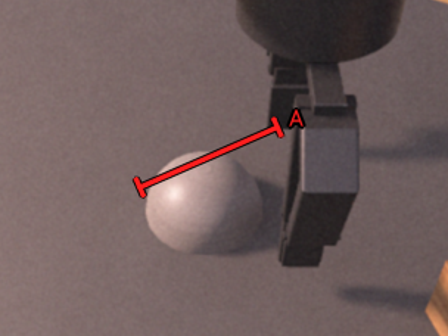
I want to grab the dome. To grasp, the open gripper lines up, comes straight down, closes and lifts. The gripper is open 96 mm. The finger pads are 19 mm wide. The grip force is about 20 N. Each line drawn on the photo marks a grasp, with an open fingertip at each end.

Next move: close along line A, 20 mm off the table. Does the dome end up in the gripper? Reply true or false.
false
